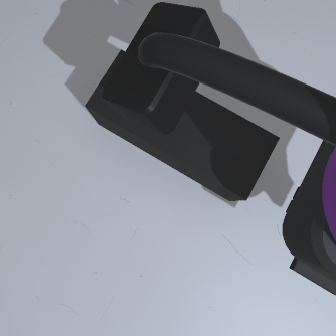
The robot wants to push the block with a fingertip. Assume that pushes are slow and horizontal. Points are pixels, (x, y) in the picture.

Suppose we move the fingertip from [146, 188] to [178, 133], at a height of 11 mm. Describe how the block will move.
It slides along with almost no turn.

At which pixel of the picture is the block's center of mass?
[178, 130]

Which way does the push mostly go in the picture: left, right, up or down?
up
